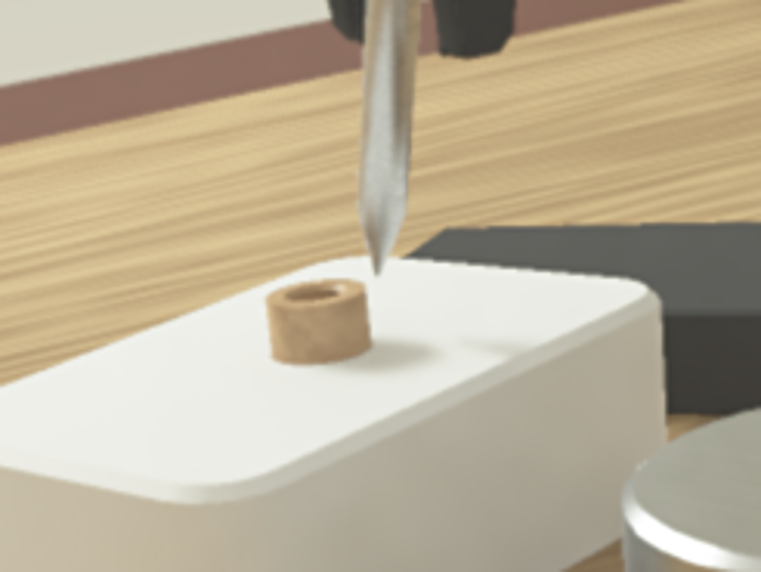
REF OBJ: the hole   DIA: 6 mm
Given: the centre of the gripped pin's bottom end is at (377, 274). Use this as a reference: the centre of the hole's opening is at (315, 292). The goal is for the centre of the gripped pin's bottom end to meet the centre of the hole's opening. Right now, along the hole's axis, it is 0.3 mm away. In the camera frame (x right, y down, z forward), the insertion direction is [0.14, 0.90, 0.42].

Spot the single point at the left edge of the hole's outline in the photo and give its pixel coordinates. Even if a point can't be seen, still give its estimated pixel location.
(288, 295)
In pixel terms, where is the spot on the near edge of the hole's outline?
(315, 299)
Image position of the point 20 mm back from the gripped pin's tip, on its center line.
(387, 112)
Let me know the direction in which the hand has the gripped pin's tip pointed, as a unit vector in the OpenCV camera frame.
[0.02, 0.72, 0.69]
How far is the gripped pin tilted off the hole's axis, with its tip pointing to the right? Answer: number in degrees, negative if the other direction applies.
-8
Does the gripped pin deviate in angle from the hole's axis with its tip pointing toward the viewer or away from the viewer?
away
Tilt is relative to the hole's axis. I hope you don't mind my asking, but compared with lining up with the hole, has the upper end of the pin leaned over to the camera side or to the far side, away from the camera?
Camera side
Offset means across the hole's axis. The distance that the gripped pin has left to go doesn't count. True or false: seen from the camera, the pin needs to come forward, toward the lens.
True
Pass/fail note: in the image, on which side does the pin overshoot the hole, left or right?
Right
